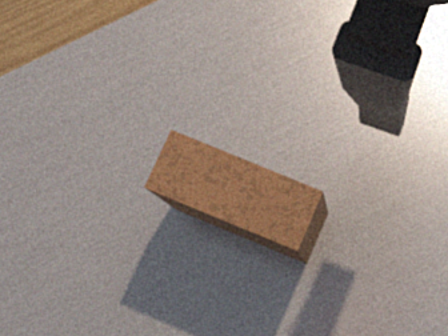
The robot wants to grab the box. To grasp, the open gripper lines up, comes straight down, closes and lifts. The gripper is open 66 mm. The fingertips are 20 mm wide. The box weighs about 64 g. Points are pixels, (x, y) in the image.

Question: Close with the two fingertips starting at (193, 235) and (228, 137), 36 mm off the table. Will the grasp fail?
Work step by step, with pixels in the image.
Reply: Way in: clear.
The fingers overlap it by 37 mm from their tips.
Width at the pads: 38 mm
Once gripped, the pads press on it head-on.
Weight: about 64 g
Center of mass: (243, 201), 23 mm horizontally from the middle of where it's gripped
The pads can hold that.
Answer: No.
